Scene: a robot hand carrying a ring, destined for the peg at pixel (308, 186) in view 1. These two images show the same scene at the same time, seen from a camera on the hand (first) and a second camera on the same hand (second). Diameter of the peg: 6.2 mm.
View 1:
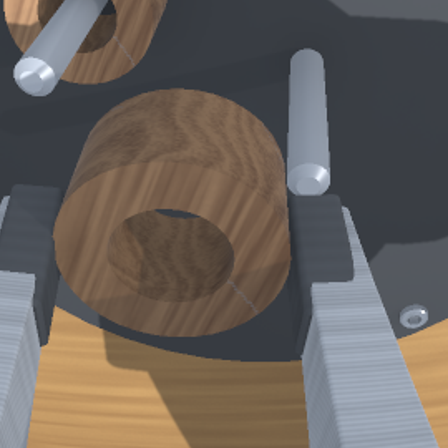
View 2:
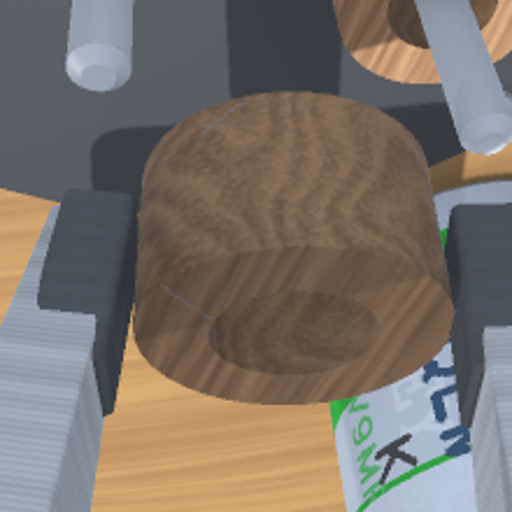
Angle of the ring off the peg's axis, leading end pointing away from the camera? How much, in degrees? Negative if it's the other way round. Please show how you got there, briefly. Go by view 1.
Leading end at (182, 176)
10 mm back along its center line: (175, 224)
If it were straight, that would be at (169, 226)
The difference has a component of 2.2 px nearer to the camera
At about 6.43 px/mm, that's 2.2 / 6.43 = 0.3 mm
Its rear end leans asin(0.3 / 10) = 2° that way, so its leading end points further from the camera
=> 2
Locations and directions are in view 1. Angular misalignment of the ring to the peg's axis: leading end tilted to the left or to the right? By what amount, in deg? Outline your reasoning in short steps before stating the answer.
Leading end at (182, 176)
10 mm back along its center line: (175, 224)
If it were straight, that would be at (169, 226)
The difference has a component of 5.3 px to the right
At about 8.74 px/mm, that's 5.3 / 8.74 = 0.6 mm
Its rear end leans asin(0.6 / 10) = 3° that way, so its leading end points to the left
=> Left, 3°
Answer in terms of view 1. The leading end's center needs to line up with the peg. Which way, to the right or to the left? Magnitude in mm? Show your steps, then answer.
Leading end at (182, 176), peg at (308, 186)
Gap along the axis ≈ 8.7 mm
Pushed straight on, it lands at (191, 139)
Its miss has a component of 121.8 px to the left
Scale that way ≈ 7.3 px/mm
Offset = 121.8 / 7.3 = 16.7 mm
=> Right, 16.7 mm
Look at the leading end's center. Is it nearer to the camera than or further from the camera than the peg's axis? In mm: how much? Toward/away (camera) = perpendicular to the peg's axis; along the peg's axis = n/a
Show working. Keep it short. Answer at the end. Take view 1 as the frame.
View 1: leading end at (182, 176), peg at (308, 186)
View 2: leading end at (285, 186), peg at (98, 78)
Let g be the gap along the axis, d the offset away from view 1's camera, and s the offset to the right in view 1
s ≈ -16.7 mm
In view 1 it looks -1.4 mm out along the axis: 0.6 g + 0.79 d + 0.1 s = -1.4
In view 2 it looks 8.9 mm out along the axis: 0.69 g - 0.72 d + 0.09 s = 8.9
Solving: g = 8.6 mm, d = -6.2 mm
=> Nearer, 6.2 mm
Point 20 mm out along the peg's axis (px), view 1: (308, 286)
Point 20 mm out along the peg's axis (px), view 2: (89, 249)
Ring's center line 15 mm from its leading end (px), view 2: (294, 325)
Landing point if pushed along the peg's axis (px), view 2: (276, 119)
